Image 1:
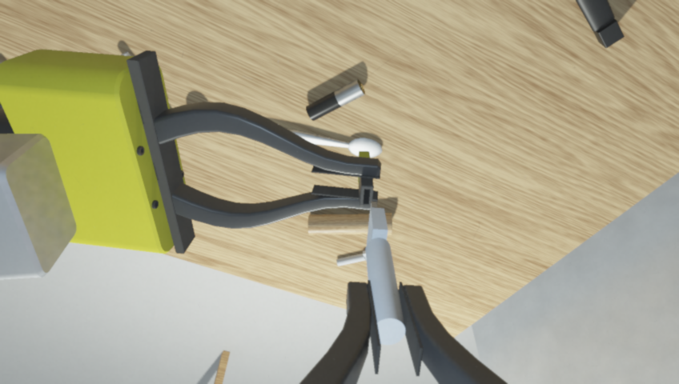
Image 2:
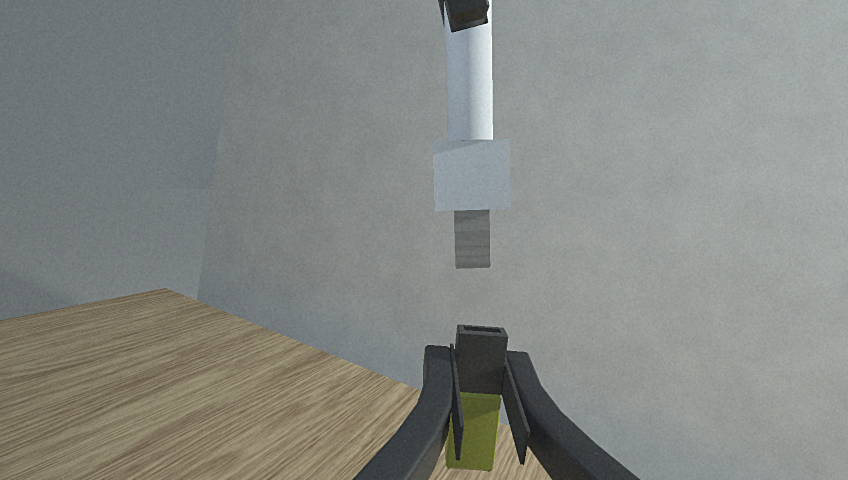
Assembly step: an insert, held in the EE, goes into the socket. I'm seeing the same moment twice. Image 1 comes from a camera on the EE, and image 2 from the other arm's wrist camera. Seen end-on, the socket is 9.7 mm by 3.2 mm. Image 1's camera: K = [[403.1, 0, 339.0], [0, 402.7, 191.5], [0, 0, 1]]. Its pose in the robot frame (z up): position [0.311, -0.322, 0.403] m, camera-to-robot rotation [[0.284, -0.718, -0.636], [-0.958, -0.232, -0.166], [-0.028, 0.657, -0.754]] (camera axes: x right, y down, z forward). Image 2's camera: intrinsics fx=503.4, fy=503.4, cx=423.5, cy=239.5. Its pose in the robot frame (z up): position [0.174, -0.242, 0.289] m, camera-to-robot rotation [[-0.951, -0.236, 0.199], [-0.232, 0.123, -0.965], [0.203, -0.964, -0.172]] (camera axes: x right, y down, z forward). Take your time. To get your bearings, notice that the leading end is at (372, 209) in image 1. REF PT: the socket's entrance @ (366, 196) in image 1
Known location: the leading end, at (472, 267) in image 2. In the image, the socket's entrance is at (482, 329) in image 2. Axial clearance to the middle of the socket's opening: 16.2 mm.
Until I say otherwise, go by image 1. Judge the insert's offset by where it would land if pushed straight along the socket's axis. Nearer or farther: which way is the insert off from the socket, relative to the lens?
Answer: Nearer
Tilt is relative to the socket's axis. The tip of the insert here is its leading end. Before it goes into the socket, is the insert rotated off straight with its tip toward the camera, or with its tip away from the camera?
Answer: It's rotated with its tip away from the camera.
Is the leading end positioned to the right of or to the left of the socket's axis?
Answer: Right
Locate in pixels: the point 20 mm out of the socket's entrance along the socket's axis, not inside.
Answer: (368, 220)
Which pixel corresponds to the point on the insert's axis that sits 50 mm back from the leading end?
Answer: (381, 276)
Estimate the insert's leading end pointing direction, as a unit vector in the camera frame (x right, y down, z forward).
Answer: [0.01, -0.46, 0.89]
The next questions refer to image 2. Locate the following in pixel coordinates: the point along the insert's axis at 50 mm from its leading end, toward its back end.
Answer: (468, 69)
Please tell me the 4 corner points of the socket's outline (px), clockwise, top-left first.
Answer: (463, 326), (499, 328), (501, 332), (464, 330)
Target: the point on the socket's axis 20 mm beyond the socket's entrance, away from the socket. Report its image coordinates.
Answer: (490, 255)
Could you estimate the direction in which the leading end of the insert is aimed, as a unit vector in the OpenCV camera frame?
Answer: [0.03, 0.99, 0.17]
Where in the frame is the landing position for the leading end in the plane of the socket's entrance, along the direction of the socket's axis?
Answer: (466, 326)
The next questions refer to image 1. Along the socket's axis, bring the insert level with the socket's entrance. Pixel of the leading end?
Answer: (370, 190)
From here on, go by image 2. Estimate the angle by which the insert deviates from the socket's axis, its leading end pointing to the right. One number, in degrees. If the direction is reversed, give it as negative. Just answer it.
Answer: +7
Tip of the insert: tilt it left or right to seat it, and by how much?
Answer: Left by 7°
